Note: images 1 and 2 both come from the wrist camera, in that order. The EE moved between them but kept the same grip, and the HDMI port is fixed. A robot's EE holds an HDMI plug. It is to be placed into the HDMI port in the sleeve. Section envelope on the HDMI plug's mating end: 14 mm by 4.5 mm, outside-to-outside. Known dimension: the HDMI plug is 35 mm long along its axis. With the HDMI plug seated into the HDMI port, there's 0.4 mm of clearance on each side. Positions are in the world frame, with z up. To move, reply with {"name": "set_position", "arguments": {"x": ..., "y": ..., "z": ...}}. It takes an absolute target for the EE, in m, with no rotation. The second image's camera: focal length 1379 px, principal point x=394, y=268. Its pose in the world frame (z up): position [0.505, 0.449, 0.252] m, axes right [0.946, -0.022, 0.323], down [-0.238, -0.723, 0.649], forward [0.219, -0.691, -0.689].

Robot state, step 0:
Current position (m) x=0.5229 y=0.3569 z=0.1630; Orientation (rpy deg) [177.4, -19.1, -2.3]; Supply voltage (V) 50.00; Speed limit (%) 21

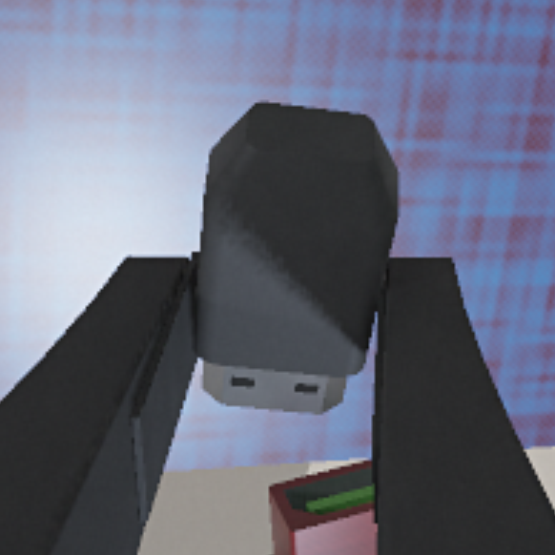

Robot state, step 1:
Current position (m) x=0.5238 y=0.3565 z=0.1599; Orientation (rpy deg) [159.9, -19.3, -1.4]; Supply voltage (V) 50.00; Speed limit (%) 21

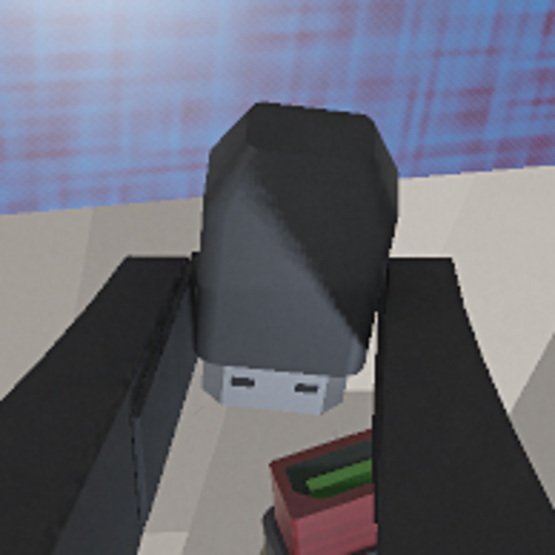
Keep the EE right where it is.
{"name": "set_position", "arguments": {"x": 0.5238, "y": 0.3565, "z": 0.1599}}

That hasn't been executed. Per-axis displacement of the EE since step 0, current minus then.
x=0.0009 y=-0.0004 z=-0.0031

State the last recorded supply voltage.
50.00 V
